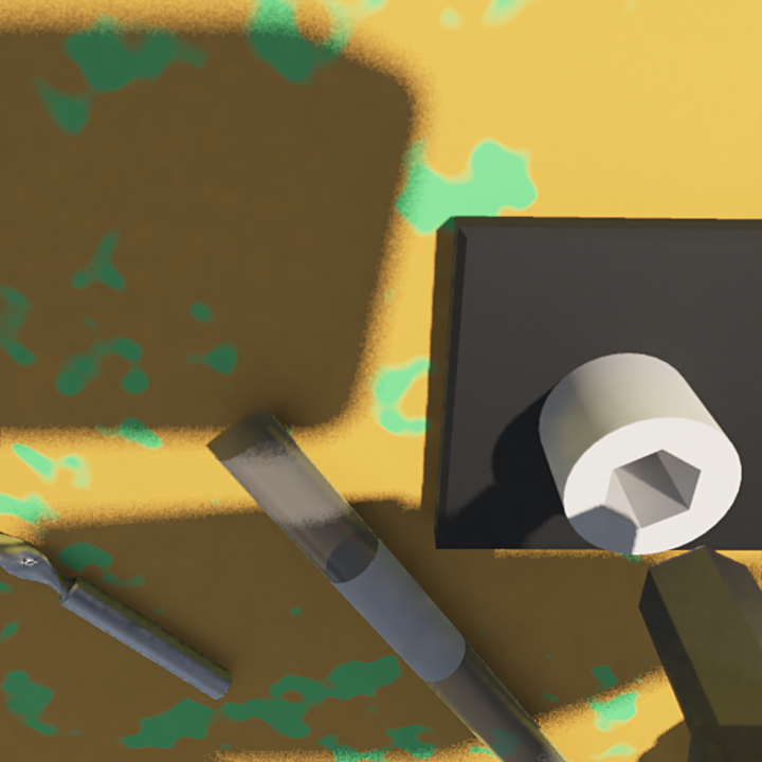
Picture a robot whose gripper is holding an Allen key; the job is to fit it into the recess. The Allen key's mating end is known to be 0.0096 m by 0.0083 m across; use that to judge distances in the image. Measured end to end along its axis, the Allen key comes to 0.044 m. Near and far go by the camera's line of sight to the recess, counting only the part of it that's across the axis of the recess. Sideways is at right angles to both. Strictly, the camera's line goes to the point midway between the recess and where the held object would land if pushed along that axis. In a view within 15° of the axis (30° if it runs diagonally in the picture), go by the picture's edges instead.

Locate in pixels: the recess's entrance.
[651, 490]
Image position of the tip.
[688, 581]
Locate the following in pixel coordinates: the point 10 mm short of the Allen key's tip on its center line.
[740, 683]
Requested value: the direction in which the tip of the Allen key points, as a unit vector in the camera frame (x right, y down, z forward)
[-0.02, -0.52, 0.85]
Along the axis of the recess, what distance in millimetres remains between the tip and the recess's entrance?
10.6 mm
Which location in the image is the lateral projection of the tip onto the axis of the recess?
[692, 569]
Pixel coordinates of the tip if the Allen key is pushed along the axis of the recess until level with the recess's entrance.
[648, 501]
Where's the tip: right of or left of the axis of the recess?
Left
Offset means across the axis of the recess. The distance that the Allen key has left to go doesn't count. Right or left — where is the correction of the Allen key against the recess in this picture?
Right
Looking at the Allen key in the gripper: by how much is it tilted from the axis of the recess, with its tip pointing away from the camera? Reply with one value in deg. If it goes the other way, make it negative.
-1.3
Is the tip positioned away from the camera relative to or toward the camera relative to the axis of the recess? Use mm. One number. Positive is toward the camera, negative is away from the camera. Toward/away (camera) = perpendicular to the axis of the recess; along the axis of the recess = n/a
-1.2
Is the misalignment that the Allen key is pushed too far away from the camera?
Yes
